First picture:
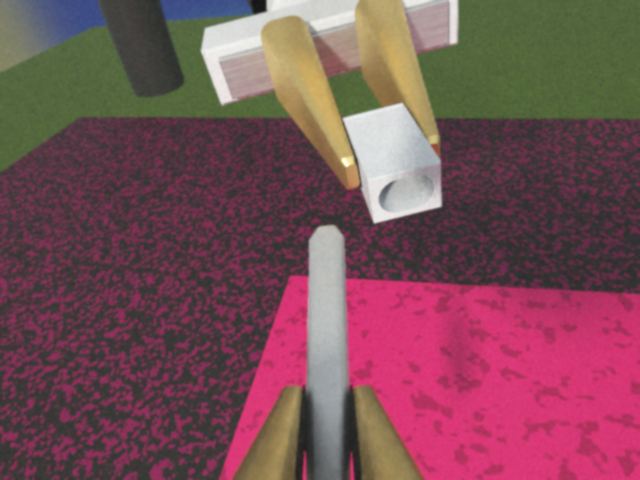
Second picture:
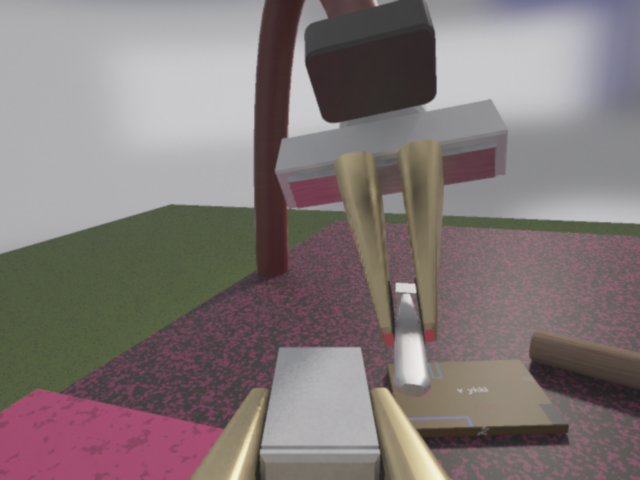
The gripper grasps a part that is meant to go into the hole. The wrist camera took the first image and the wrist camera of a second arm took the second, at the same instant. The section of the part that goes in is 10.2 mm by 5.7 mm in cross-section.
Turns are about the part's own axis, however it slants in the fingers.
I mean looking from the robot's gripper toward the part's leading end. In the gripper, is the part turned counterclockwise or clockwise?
counterclockwise
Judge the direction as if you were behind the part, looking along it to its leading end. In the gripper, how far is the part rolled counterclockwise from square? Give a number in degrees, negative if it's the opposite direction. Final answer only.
11
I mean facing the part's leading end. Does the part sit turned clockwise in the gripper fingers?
yes
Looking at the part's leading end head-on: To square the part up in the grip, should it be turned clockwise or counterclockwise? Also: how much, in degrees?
counterclockwise, 11 degrees
